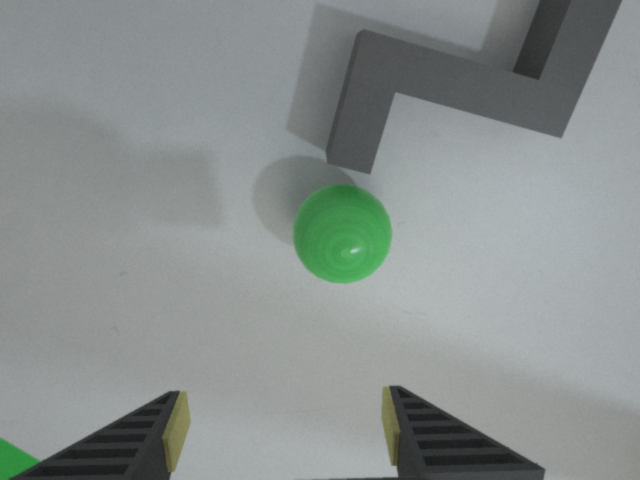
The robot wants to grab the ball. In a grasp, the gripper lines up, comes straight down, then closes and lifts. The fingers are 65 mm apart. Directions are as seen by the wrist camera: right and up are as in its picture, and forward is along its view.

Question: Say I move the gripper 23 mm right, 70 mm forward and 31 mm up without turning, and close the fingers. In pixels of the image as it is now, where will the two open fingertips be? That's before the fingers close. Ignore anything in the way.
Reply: [276, 290] and [409, 288]

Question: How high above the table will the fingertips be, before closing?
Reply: 32 mm

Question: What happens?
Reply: It slips out as the fingers close.
